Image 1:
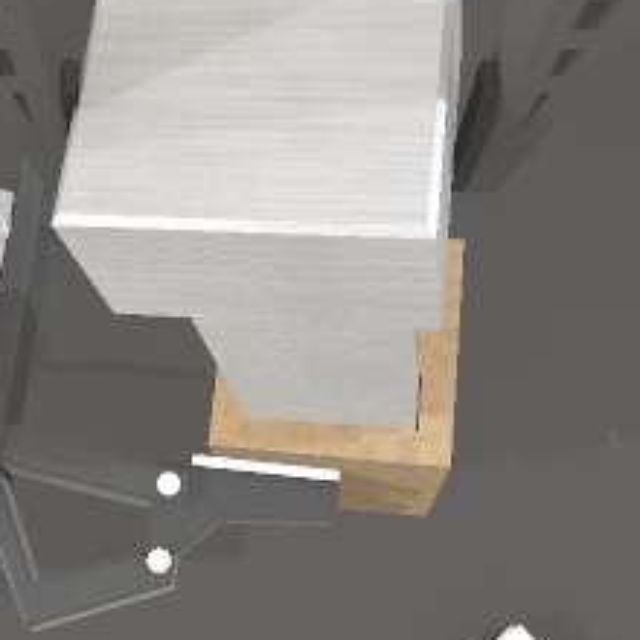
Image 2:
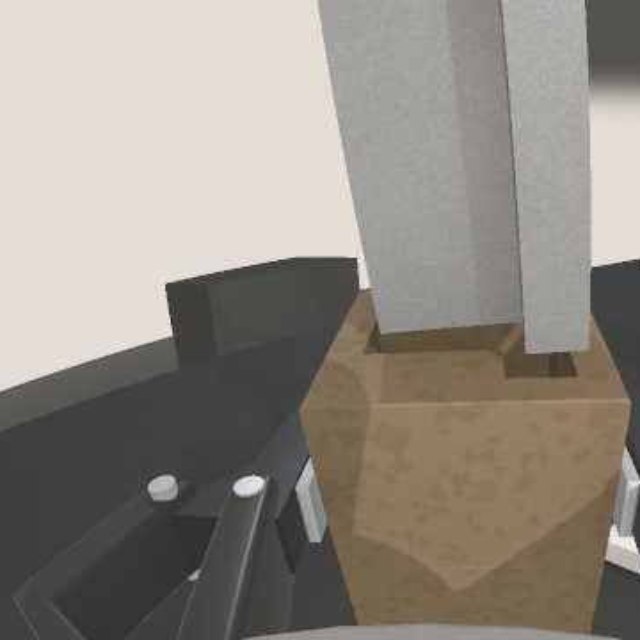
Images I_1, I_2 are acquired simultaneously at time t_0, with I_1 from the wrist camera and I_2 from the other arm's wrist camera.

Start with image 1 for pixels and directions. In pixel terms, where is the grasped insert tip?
(338, 344)
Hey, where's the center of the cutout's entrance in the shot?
(338, 339)
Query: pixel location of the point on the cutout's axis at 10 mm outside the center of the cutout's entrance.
(338, 324)
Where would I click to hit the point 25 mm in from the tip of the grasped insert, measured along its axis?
(323, 292)
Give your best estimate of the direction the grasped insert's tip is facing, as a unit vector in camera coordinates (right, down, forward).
[0.18, 0.36, 0.91]
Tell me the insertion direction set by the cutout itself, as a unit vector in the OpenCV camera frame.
[0.08, 0.30, 0.95]
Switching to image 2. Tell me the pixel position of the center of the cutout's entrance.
(466, 331)
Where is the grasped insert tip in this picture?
(479, 305)
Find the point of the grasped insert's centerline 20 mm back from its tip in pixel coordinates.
(467, 190)
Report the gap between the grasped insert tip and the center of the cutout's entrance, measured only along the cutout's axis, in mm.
4.7 mm
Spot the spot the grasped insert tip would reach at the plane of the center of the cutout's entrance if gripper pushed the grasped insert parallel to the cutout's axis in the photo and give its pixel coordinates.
(480, 330)
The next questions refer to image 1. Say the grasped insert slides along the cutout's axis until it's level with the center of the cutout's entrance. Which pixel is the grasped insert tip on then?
(338, 351)
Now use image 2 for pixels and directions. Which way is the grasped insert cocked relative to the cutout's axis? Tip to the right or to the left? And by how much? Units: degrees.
Right, 4 degrees
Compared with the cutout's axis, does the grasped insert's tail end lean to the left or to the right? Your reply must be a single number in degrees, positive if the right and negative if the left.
-4
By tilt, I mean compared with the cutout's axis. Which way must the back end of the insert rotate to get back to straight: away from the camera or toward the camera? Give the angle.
Away from the camera, 6°
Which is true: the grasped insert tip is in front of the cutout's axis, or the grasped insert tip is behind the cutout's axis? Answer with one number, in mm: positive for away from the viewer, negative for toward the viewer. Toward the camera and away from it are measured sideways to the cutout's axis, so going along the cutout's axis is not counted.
0.1
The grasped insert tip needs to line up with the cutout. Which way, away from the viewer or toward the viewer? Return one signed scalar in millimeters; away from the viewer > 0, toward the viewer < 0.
-0.1
